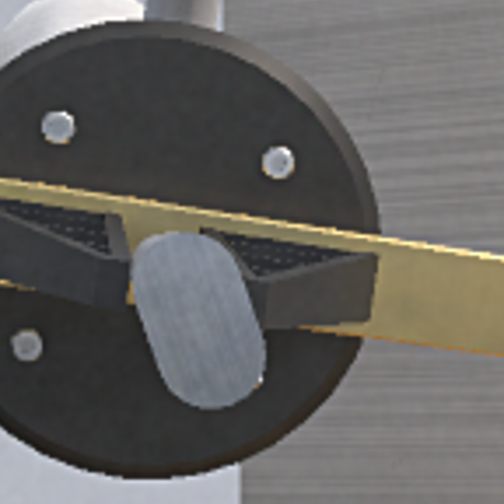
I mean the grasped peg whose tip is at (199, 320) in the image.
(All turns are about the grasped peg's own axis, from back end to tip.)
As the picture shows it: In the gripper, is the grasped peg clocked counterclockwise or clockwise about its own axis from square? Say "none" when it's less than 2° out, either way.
Counterclockwise
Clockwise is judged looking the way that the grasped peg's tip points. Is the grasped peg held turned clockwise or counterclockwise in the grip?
Clockwise
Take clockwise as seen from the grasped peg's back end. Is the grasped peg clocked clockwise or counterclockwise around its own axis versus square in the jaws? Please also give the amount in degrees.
Clockwise, 27.2°
